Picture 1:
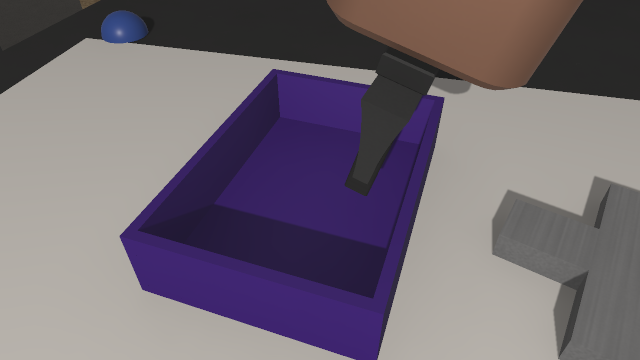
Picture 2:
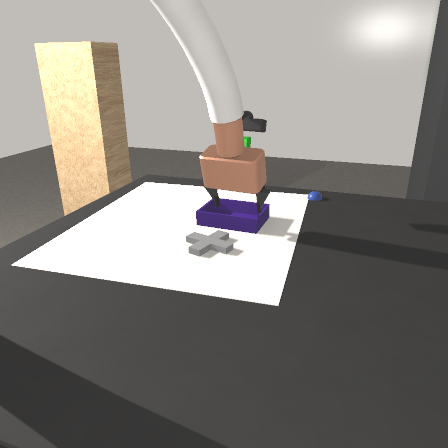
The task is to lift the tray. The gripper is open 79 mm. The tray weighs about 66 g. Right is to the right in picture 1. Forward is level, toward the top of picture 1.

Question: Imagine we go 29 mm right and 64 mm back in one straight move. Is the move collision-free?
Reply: Yes
